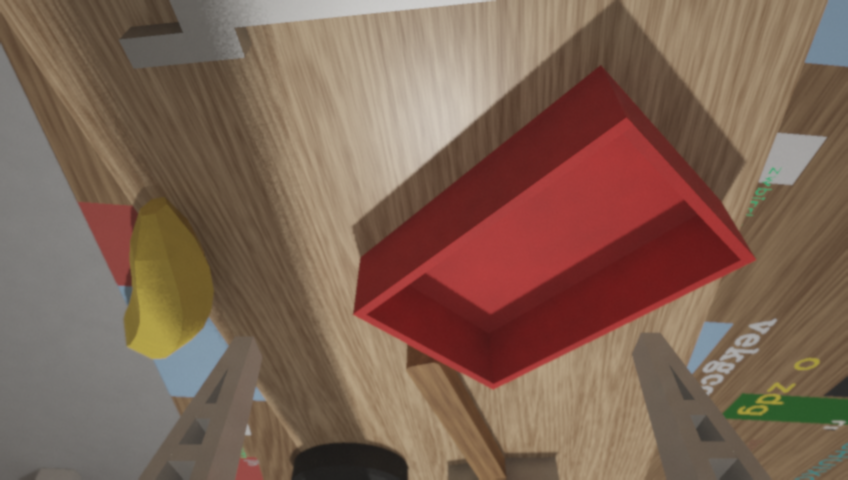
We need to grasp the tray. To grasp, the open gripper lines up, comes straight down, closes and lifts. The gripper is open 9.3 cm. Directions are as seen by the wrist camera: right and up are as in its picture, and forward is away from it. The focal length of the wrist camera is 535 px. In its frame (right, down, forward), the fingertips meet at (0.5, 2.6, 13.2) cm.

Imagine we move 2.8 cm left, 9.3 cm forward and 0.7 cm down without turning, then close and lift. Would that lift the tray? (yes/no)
no

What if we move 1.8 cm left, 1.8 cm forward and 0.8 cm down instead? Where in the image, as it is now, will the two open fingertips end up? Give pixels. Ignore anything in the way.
(214, 362) and (546, 359)

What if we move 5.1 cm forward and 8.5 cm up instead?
(303, 69) and (576, 63)
